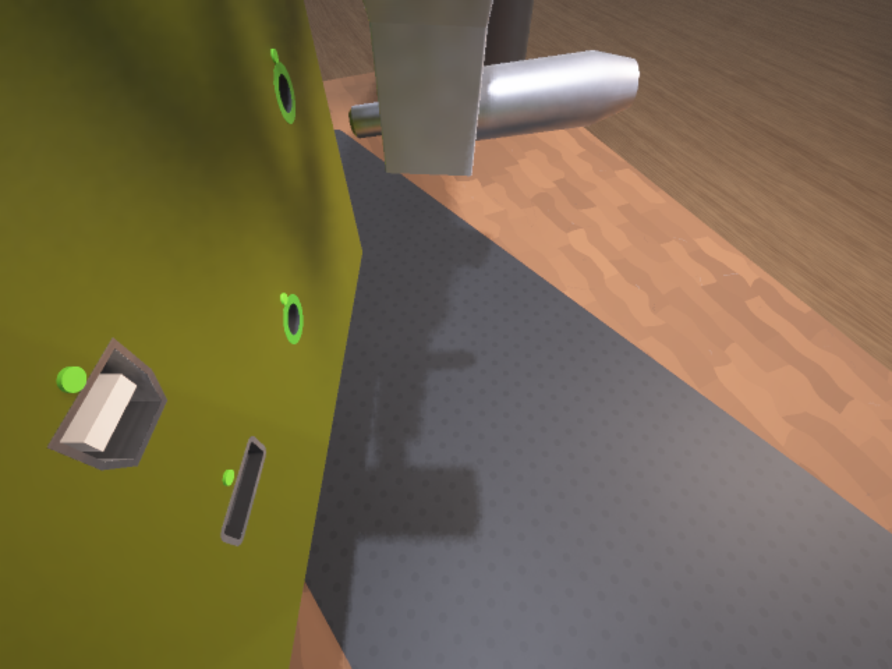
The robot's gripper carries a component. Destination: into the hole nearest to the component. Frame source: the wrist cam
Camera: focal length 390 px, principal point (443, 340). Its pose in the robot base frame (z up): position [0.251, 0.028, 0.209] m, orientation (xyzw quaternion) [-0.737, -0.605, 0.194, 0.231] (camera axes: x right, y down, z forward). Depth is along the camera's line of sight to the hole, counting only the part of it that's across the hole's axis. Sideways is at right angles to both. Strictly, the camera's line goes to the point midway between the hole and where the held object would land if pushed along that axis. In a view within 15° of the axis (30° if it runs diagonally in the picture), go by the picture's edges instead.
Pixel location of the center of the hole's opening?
(285, 93)
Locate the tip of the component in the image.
(351, 123)
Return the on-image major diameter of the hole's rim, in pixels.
40 px
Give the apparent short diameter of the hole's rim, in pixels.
11 px
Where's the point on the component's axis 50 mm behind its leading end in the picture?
(621, 85)
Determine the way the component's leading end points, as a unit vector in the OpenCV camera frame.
[-0.99, 0.09, 0.08]
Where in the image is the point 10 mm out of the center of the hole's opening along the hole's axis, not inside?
(340, 93)
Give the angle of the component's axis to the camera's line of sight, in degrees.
77°
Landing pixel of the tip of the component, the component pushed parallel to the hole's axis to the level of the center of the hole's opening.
(295, 123)
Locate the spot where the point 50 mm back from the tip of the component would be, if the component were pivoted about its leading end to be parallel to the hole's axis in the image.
(614, 121)
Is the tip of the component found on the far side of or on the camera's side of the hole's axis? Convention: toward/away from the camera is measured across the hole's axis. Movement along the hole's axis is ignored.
far side
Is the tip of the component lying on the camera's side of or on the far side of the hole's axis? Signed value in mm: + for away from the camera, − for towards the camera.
3
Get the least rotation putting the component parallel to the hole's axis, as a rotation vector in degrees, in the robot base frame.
[-6, 1, -2]
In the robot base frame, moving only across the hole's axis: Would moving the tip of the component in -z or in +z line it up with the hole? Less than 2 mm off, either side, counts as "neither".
+z
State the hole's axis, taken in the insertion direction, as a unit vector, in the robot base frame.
[-0.19, -0.98, 0.00]
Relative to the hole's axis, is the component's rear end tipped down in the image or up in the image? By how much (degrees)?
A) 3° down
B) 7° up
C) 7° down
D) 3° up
B
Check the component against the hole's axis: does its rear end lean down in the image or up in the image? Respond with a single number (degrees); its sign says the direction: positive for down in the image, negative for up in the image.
-7
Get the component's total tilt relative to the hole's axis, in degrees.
7°
